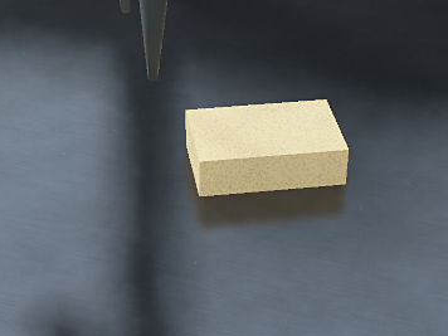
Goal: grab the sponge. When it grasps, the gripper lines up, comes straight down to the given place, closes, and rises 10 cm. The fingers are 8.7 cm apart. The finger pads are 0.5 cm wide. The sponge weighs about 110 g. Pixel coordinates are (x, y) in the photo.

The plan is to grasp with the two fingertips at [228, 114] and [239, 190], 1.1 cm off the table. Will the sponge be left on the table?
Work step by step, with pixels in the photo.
Way in: clear.
The fingers overlap it by 1.5 cm from their tips.
Width at the pads: 5.9 cm
Once gripped, the pads press on it head-on.
Weight: about 110 g
Center of mass: [264, 146], 2.0 cm horizontally from the middle of where it's gripped
The pads can hold that.
Answer: No.
